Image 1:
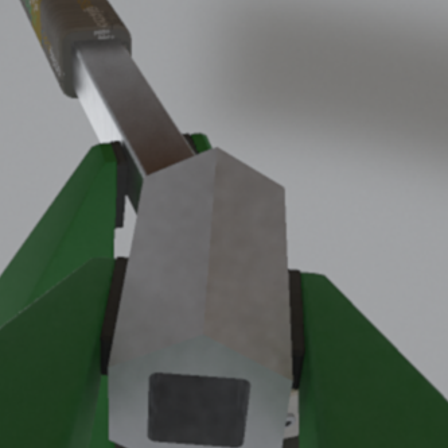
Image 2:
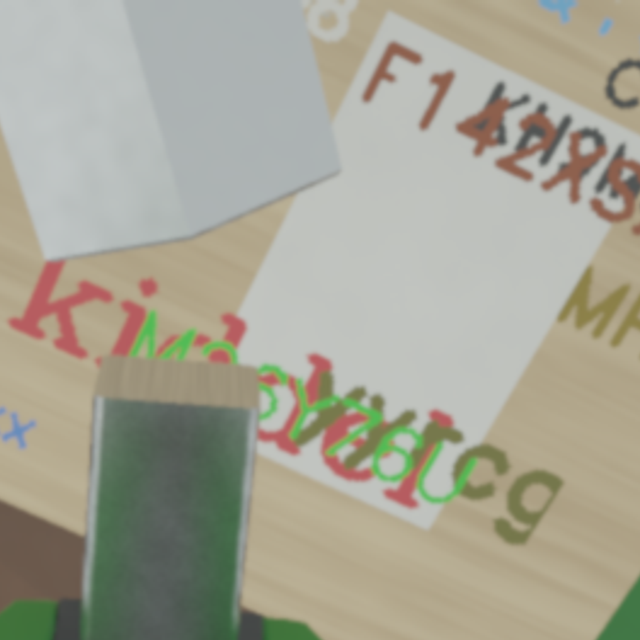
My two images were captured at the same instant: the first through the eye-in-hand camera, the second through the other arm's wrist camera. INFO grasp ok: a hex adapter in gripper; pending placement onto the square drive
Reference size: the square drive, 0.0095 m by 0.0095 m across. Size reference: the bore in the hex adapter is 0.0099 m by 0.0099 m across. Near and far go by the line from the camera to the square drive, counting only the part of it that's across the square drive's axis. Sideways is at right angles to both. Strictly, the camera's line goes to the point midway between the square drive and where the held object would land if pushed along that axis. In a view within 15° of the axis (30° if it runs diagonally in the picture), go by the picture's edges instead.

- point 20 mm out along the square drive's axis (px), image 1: [235, 308]
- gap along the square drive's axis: 9.1 mm
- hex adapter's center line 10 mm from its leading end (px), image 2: [145, 32]
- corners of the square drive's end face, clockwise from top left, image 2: [102, 354], [257, 365], [261, 409], [92, 396]
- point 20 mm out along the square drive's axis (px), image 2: [206, 15]
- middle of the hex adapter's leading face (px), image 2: [193, 201]
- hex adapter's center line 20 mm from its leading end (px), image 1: [204, 315]
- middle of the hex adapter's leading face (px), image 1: [212, 214]
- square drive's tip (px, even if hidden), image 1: [188, 224]
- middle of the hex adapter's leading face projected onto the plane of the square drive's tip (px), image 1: [190, 180]
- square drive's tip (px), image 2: [178, 380]
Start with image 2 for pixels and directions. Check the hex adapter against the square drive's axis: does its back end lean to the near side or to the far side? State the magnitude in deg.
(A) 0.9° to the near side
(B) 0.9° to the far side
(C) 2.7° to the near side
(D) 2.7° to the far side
C
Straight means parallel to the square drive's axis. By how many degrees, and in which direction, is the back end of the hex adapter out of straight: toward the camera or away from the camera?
2.7°, toward the camera
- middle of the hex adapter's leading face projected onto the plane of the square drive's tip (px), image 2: [182, 350]
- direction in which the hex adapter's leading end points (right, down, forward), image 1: [0.05, -0.62, 0.78]
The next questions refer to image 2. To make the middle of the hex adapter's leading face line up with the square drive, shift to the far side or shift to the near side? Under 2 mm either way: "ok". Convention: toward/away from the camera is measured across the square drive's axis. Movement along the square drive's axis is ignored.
near side
